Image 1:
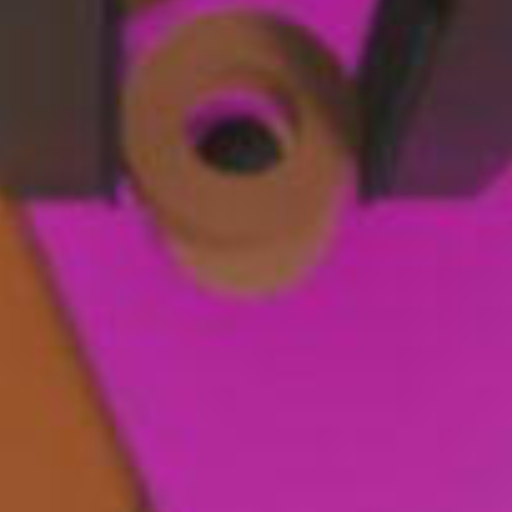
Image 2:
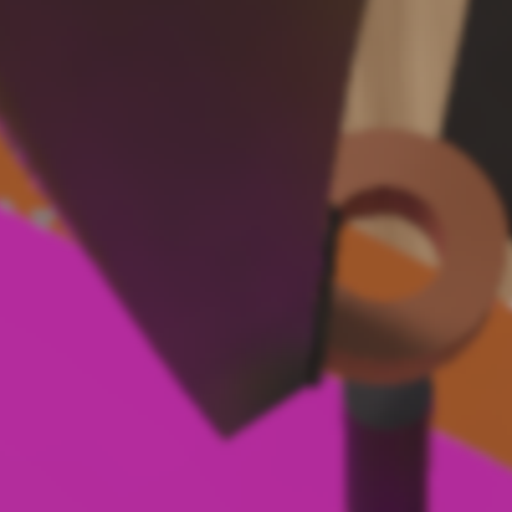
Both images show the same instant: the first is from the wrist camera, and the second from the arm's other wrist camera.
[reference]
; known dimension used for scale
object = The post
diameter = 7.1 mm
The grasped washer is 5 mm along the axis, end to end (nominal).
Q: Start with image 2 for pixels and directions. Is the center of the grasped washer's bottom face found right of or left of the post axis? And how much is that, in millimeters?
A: left, 0.6 mm
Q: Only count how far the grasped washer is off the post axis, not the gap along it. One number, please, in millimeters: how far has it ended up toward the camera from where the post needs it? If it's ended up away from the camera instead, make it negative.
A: -0.7 mm
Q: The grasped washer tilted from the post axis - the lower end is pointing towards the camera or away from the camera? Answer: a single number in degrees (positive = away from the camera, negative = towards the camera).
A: 15
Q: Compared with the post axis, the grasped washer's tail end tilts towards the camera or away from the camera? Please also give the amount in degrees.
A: towards, 15 degrees
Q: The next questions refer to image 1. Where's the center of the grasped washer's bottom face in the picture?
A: (236, 148)
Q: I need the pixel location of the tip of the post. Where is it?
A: (239, 160)
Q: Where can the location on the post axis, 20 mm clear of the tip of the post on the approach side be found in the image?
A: (232, 120)
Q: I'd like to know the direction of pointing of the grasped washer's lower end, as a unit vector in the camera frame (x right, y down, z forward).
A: [-0.01, 0.17, 0.99]
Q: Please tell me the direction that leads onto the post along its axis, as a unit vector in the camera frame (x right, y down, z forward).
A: [0.09, -0.08, 0.99]
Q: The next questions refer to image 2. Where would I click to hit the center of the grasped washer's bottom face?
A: (380, 271)
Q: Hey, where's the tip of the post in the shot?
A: (387, 388)
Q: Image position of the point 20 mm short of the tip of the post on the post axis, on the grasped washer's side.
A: (389, 218)
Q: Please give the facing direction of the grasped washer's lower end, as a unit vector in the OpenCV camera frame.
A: [-0.01, 0.17, 0.99]
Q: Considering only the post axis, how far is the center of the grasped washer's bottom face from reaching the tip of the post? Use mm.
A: 13.4 mm
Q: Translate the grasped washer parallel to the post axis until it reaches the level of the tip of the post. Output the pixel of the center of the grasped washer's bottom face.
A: (379, 380)
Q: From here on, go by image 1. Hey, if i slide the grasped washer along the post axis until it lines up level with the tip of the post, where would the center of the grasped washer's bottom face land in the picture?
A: (240, 172)
